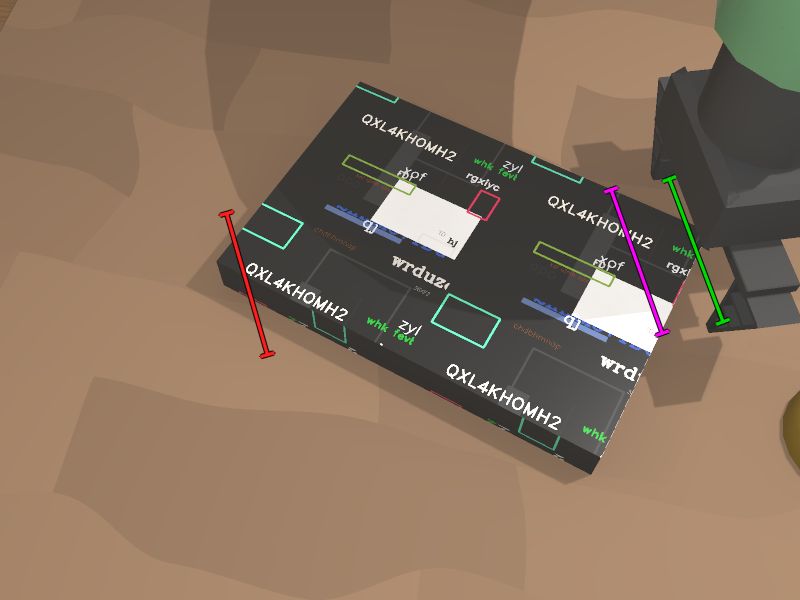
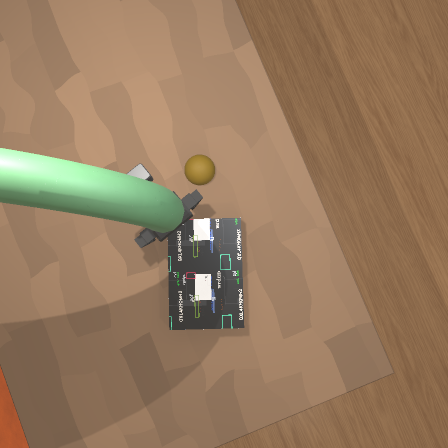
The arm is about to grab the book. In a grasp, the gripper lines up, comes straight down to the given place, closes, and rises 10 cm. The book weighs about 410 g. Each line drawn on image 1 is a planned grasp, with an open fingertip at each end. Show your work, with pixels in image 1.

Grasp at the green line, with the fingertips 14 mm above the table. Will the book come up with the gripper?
Open fingertips: (669, 179) and (723, 321)
Way in: clear.
The fingers overlap it by 7 mm from their tips.
They meet a corner or a slope.
That's too steep for friction to hold.
Answer: No.
